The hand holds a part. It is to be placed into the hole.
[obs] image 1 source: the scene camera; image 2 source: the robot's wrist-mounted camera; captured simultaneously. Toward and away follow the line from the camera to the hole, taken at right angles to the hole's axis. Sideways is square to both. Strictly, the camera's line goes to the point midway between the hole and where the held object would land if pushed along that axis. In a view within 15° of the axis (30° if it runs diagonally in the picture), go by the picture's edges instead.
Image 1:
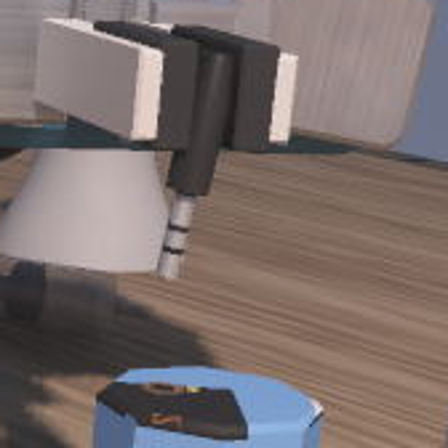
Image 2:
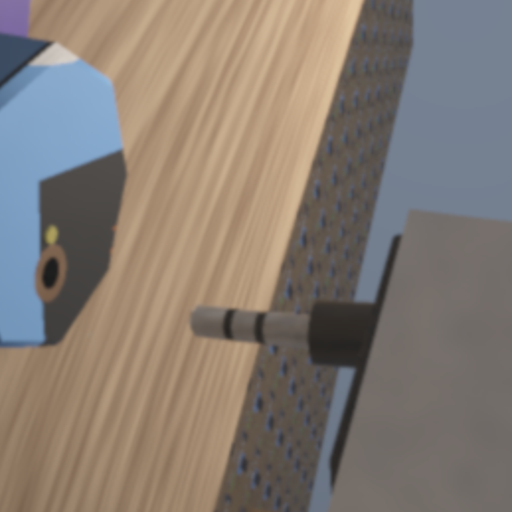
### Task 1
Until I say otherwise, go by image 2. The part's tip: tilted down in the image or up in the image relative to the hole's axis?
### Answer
Down

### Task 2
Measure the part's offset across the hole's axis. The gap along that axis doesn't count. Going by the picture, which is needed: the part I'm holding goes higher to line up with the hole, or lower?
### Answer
higher

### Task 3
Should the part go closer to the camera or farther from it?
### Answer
Closer

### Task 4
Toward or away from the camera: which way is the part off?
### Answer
Away from the camera

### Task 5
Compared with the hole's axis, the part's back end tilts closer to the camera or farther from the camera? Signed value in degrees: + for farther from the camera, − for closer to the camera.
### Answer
-6.6

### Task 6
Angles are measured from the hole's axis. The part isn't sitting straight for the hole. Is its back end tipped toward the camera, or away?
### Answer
Toward
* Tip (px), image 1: (165, 278)
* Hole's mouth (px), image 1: (162, 388)
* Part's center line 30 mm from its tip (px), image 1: (211, 88)
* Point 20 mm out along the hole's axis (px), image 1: (174, 266)
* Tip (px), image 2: (194, 320)
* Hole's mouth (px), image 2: (50, 273)
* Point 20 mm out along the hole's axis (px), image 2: (209, 315)
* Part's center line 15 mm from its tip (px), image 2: (327, 333)
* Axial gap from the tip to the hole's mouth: 18.0 mm
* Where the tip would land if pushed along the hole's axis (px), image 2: (52, 282)
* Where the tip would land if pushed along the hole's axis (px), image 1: (155, 388)

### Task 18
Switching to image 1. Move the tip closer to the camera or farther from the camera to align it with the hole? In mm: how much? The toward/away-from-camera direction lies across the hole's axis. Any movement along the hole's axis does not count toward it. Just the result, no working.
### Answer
Farther, 0.6 mm

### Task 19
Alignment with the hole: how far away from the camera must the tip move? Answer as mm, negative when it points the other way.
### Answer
0.6
